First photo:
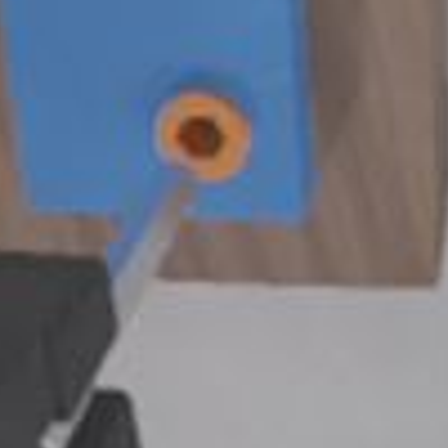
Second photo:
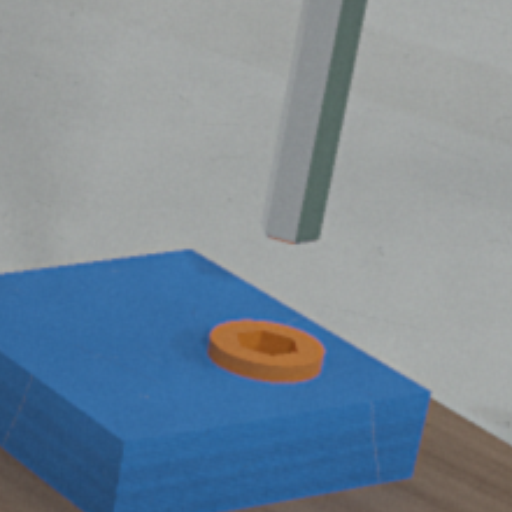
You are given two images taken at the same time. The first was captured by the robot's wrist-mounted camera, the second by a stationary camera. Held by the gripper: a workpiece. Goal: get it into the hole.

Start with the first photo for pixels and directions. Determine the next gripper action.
It's lined up and straight, so slide it straight in.
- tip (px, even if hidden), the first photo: (177, 179)
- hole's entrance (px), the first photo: (200, 137)
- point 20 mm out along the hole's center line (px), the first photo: (162, 202)
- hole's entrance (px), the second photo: (267, 342)
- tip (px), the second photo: (289, 234)
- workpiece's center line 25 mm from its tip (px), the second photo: (330, 24)
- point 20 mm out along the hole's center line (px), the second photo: (297, 182)
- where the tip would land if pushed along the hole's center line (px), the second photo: (268, 342)
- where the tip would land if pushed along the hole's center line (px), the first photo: (202, 137)
